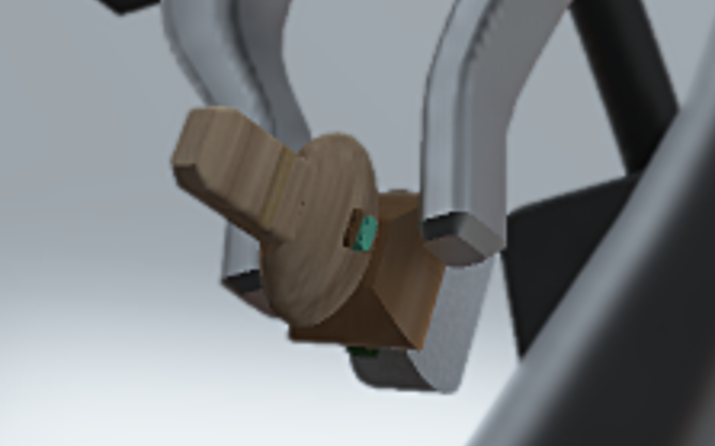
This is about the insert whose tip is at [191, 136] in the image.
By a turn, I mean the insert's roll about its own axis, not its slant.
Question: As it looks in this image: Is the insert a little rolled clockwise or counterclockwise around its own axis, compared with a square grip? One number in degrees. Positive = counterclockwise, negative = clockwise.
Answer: -17
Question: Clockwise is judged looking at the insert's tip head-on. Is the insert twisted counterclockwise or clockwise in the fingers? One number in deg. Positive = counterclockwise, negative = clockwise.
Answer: -17
